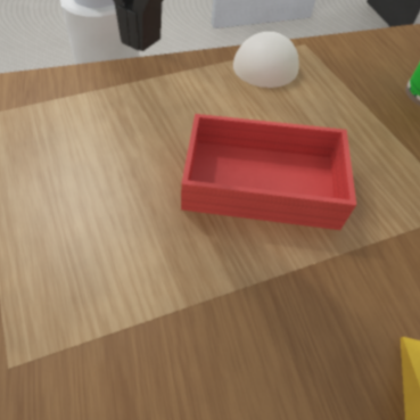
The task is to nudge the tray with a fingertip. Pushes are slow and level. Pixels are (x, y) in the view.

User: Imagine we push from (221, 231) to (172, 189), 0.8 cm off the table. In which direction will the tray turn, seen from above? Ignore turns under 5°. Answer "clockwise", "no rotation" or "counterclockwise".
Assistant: clockwise
